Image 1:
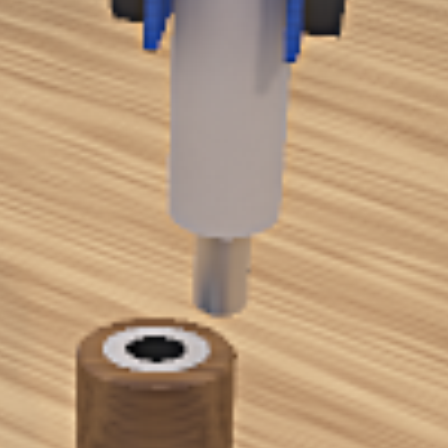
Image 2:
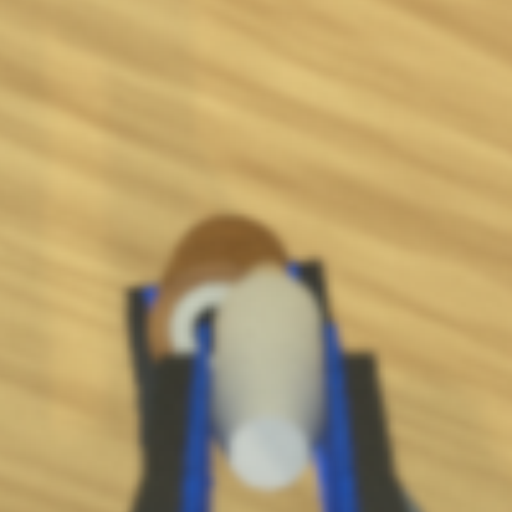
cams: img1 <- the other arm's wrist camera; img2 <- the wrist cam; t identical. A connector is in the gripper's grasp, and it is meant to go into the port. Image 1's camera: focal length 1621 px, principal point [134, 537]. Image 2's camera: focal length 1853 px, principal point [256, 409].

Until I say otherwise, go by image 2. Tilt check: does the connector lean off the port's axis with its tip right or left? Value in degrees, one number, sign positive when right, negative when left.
-1

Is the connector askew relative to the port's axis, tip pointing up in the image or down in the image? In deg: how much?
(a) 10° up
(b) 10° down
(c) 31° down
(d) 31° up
a

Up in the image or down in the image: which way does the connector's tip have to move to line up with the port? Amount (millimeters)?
Down, 5.6 mm
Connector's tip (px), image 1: [219, 307]
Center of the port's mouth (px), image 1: [156, 349]
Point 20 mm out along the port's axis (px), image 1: [160, 148]
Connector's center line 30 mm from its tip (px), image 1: [233, 15]
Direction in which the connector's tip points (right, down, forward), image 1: [0.00, 0.75, 0.66]
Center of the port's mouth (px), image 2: [218, 330]
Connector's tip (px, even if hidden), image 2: [267, 284]
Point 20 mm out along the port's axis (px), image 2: [209, 372]
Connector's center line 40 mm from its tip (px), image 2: [268, 445]
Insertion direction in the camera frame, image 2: [0.03, -0.25, 0.97]
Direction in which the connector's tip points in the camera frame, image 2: [0.00, -0.41, 0.91]
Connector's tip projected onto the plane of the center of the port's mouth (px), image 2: [267, 280]
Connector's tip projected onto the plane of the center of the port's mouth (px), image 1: [218, 330]
